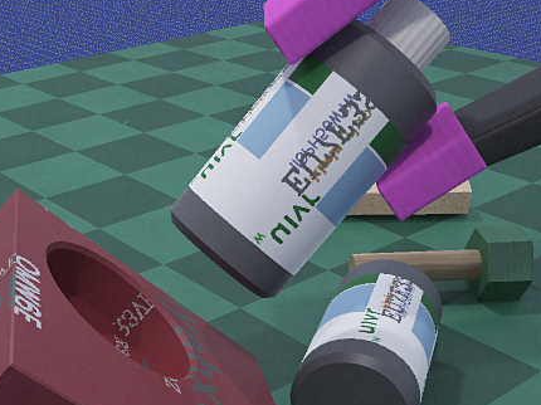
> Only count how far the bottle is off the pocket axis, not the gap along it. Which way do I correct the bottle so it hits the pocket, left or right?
left
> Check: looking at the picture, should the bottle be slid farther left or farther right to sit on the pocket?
Farther left
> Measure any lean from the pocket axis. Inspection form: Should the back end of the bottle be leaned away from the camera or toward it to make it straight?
The back end should be leaned 8° toward the camera.
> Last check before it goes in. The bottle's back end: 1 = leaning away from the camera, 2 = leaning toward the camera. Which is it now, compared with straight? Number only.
1
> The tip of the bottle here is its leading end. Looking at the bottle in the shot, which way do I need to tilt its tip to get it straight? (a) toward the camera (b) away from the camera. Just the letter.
b
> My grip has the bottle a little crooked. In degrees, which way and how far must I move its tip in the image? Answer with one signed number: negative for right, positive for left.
3°
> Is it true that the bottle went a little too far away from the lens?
Yes
